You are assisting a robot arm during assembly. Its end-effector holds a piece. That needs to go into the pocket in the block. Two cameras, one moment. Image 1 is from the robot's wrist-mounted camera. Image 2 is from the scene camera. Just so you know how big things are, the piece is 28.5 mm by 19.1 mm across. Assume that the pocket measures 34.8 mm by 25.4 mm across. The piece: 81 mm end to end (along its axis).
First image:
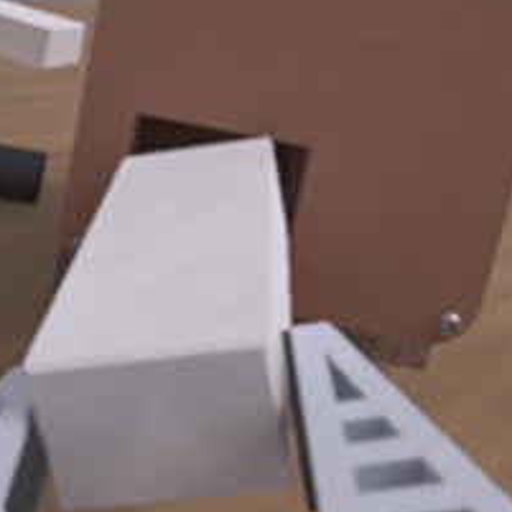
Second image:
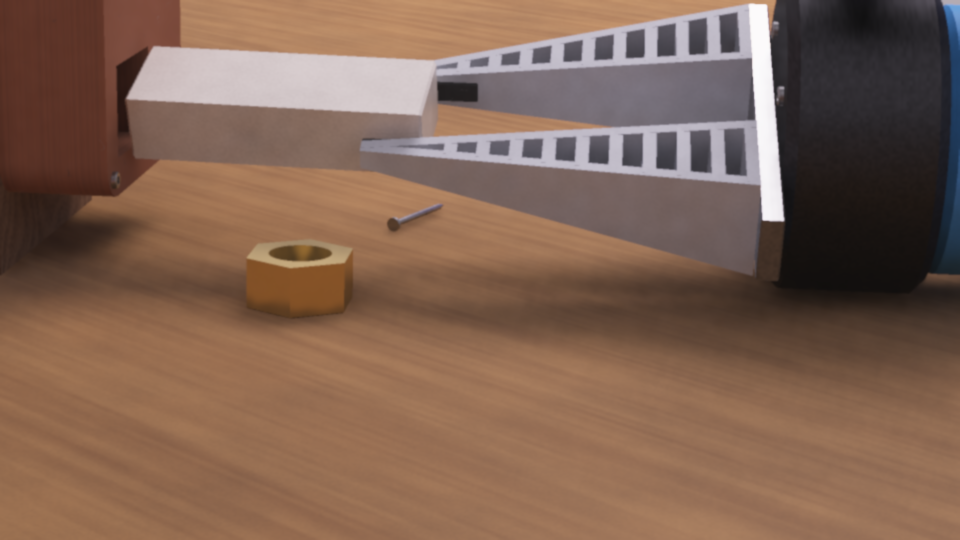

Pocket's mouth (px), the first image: [211, 190]
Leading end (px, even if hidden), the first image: [205, 193]
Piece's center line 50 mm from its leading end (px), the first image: [183, 307]
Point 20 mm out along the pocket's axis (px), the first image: [208, 227]
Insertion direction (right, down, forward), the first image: [0.08, -0.19, 0.98]
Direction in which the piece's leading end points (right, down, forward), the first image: [0.11, -0.19, 0.98]
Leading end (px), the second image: [141, 101]
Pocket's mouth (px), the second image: [133, 100]
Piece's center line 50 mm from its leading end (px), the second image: [317, 111]
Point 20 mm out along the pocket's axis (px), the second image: [203, 103]
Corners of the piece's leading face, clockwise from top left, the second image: [150, 49], [157, 103], [132, 154], [124, 99]
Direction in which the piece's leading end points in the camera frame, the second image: [-0.99, -0.06, 0.11]
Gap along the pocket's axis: 2.7 mm
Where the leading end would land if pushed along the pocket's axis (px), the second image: [132, 101]
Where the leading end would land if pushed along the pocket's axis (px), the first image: [205, 188]
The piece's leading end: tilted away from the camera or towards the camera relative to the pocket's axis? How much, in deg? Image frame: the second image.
Away, 2°
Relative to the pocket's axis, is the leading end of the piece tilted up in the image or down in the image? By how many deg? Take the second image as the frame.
Up, 1°
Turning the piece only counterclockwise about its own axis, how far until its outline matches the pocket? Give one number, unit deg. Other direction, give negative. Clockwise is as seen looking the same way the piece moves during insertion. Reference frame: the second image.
-21
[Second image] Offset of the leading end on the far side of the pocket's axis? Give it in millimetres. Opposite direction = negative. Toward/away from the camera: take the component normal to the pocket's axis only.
-1.1
